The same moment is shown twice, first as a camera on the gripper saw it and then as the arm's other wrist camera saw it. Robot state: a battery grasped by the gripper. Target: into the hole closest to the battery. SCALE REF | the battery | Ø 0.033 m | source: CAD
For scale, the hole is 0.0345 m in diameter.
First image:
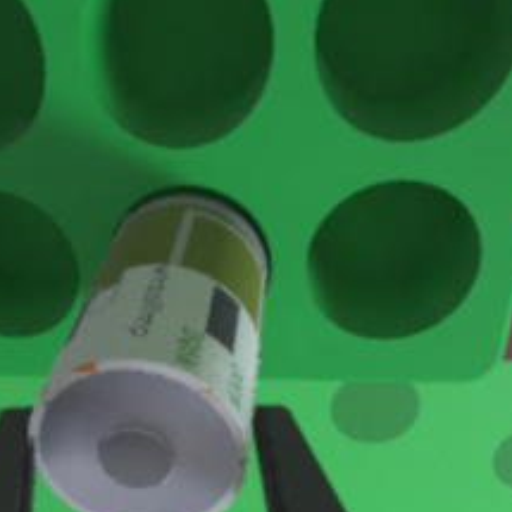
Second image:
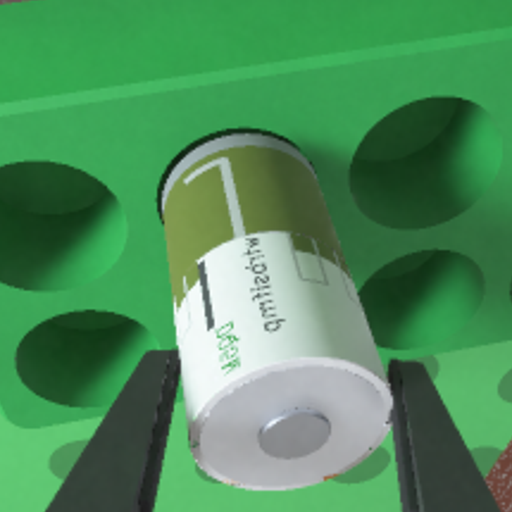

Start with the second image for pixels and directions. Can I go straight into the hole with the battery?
No. Move the battery 0.6 mm farther from the camera. Then slide it straight in.

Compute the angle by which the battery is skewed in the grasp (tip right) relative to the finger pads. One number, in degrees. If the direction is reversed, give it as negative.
-12

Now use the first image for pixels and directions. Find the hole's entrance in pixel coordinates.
(189,267)

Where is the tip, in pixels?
(186,273)

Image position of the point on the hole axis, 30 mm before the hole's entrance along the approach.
(169,339)

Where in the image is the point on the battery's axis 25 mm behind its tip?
(170,333)

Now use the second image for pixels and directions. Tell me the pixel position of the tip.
(241,200)

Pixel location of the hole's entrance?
(238,198)

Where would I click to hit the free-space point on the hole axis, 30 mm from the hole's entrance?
(260,293)

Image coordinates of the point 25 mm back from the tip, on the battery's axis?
(259,279)

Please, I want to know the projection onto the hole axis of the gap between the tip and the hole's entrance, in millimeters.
1.9

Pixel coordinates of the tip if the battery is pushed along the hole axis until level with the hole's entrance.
(240,195)

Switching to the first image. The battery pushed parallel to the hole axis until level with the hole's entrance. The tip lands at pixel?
(187,269)

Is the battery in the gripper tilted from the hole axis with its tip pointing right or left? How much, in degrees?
0°
